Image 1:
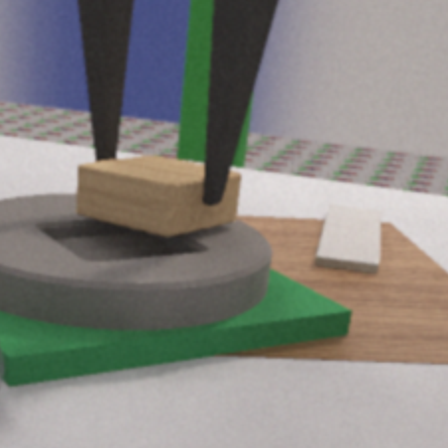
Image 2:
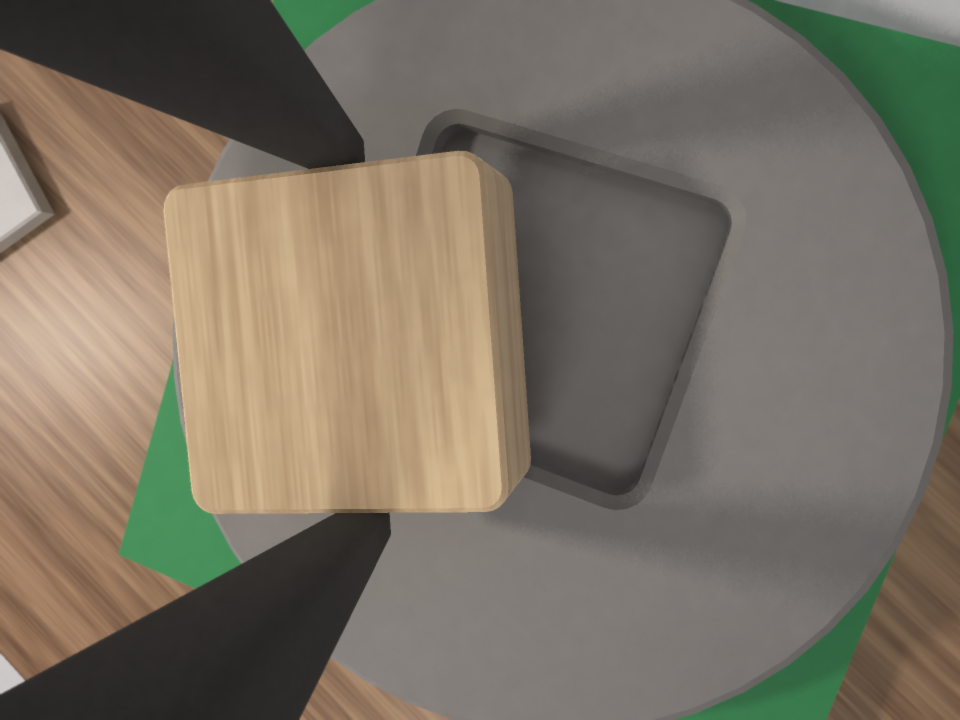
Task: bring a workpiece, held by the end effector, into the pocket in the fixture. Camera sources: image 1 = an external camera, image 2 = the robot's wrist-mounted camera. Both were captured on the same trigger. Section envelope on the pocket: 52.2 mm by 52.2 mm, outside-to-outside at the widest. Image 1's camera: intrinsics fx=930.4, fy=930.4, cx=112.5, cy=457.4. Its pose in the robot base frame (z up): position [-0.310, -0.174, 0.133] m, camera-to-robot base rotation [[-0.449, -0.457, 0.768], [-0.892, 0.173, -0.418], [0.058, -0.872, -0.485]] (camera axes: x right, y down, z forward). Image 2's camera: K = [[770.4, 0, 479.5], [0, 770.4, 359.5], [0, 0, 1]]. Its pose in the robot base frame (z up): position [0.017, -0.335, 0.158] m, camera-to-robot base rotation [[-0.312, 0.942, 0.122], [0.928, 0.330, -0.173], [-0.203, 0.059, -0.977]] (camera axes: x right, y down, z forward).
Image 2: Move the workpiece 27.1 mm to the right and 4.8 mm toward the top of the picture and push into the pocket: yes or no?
No. Roll the workpiece 22° clockwise, as seen from its rear end. Then make that move, and push it straight in.
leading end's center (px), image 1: (156, 217)
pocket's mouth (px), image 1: (120, 237)
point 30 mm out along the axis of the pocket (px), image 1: (124, 161)
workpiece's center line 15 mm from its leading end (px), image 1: (159, 181)
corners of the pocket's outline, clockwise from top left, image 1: (36, 224), (145, 216), (208, 250), (89, 261)
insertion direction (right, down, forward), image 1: [-0.06, 0.87, 0.49]
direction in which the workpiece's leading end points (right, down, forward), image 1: [-0.06, 0.89, 0.45]
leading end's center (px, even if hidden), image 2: (377, 336)
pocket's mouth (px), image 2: (534, 308)
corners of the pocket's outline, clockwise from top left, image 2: (440, 114), (741, 204), (631, 505), (351, 400)
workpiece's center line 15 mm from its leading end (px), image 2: (341, 341)
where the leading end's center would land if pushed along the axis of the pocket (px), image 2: (382, 335)
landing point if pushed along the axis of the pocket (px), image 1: (156, 224)
